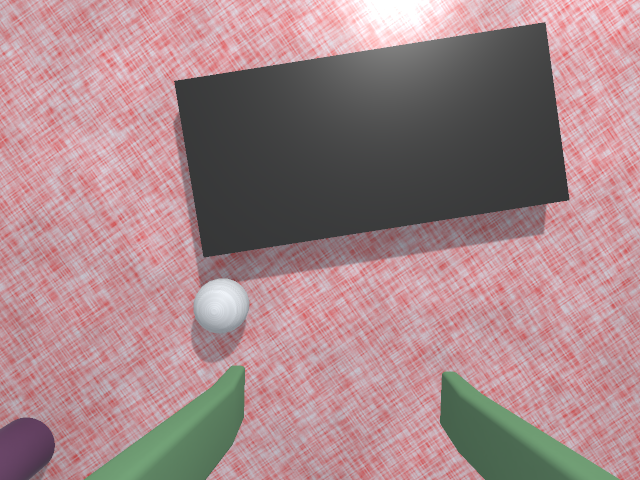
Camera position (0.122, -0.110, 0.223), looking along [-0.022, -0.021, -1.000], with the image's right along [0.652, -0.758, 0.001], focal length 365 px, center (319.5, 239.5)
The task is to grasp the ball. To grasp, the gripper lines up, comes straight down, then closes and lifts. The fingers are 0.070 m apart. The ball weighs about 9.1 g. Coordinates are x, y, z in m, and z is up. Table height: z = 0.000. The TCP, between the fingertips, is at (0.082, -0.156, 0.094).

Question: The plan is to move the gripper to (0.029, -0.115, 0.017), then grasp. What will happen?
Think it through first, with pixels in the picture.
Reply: Open fingertips: (157, 356) and (281, 359)
Their height above the table: 0.017 m
Way in: clear.
Between the pads: nothing. They close 0.005 m to the side of it.
Answer: The fingers miss it, and close on air.
